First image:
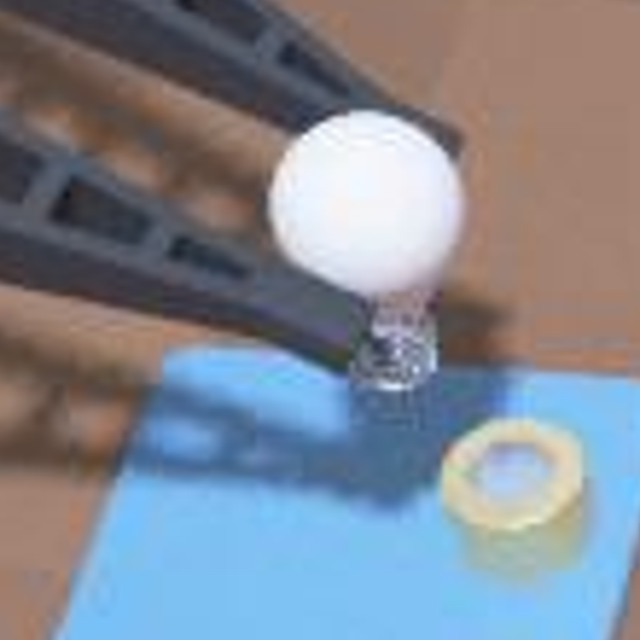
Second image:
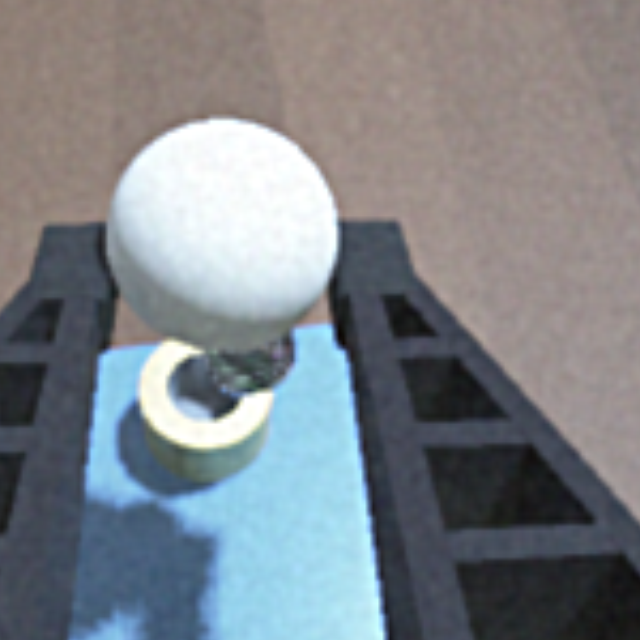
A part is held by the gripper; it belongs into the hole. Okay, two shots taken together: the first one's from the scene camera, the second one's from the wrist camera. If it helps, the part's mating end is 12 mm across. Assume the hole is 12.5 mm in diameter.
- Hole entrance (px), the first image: x=512, y=470
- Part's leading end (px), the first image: x=395, y=365
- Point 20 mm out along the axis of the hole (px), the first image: x=488, y=376
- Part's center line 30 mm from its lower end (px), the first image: x=365, y=191
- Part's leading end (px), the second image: x=251, y=357
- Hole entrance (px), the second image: x=205, y=386
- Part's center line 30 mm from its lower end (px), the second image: x=217, y=220
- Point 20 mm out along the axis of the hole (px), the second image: x=203, y=319
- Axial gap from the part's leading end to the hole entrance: 27 mm
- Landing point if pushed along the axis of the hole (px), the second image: x=249, y=445
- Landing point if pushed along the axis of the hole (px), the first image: x=430, y=492
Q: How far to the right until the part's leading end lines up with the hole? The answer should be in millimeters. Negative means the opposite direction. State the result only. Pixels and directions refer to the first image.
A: 12
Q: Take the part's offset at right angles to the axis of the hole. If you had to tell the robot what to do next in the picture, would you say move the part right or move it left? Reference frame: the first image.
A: I'd say move it right.
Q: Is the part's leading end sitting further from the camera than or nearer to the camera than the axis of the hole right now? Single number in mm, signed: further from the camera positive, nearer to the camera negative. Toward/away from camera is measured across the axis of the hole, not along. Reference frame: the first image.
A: 0
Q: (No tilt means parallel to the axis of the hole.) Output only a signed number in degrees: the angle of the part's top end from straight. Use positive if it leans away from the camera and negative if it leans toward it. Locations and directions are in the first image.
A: 7
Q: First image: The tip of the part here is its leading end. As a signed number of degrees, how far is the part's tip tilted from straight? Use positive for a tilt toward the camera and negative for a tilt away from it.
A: +7°
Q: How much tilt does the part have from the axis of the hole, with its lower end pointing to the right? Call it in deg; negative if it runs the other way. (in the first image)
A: -5
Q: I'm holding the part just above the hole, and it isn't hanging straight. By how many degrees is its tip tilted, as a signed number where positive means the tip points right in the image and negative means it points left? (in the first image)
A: -5°
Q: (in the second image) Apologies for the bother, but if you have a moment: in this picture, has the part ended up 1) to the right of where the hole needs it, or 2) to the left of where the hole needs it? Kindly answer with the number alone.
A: 1
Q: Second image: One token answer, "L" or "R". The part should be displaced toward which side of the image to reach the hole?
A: L
